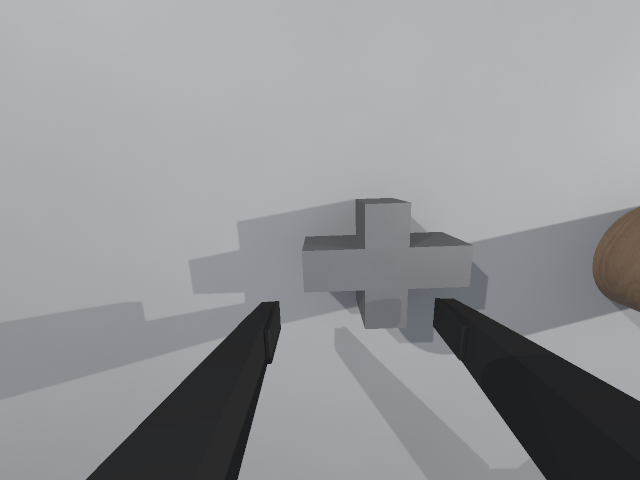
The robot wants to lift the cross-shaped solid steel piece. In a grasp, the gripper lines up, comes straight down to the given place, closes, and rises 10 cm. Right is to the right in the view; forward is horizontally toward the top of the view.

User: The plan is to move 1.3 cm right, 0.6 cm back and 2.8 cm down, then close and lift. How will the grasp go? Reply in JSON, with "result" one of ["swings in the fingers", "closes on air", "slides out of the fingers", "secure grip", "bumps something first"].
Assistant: {"result": "secure grip"}

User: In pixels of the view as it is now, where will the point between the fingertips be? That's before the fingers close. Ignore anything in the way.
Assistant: (372, 298)

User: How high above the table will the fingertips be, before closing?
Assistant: 1.2 cm

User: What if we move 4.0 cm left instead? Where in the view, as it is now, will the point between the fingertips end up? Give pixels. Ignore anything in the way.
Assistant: (264, 313)

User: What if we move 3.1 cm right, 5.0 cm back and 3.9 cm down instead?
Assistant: (395, 356)

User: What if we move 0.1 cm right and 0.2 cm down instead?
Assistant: (358, 311)

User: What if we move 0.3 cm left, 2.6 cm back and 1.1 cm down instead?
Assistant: (346, 350)

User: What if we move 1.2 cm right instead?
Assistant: (384, 313)

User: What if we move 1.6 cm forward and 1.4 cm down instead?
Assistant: (353, 267)

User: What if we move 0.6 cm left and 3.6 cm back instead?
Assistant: (341, 383)
